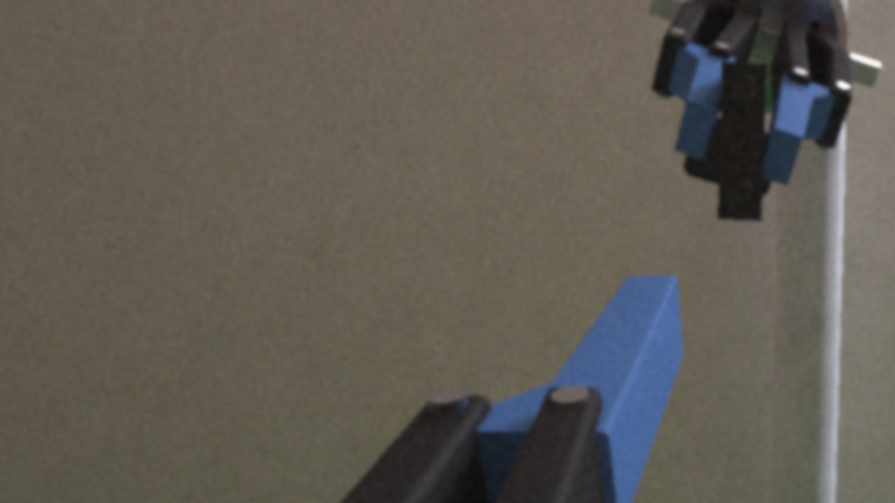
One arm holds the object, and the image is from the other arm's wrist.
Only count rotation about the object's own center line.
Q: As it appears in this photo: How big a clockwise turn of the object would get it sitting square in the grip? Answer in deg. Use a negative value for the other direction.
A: +14

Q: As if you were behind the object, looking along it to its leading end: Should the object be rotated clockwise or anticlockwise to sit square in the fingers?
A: Anticlockwise

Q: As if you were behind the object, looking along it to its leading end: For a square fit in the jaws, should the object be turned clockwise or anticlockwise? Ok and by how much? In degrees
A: Anticlockwise, 14 degrees
